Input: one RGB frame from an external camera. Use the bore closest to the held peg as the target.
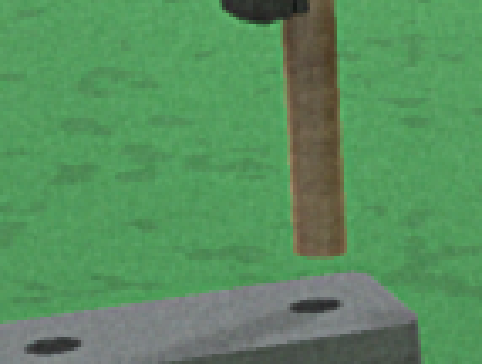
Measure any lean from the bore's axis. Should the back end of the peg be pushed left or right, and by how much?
Left, 4°
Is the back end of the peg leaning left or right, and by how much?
Right, 4°
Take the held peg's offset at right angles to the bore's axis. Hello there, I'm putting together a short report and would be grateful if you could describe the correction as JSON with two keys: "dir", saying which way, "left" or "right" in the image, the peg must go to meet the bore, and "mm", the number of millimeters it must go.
{"dir": "left", "mm": 1}
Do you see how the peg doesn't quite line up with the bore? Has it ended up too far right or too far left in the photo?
It's ended up too far right.
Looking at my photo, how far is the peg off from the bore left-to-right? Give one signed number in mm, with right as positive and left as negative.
+1 mm
